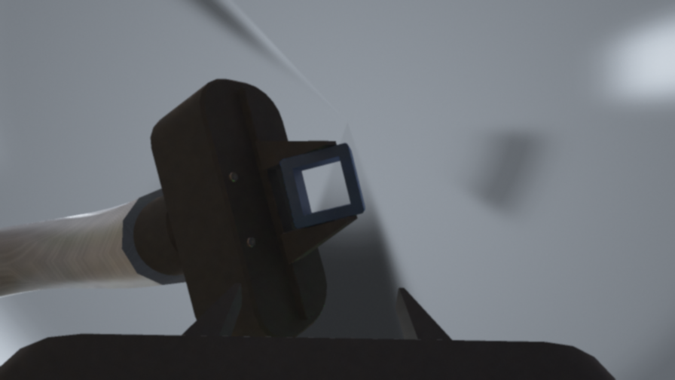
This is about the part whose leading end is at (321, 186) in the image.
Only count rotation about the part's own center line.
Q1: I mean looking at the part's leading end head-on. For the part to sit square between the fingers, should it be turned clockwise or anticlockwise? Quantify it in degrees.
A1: anticlockwise, 2°
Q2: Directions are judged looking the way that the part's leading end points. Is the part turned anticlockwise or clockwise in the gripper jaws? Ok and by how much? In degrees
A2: anticlockwise, 2°
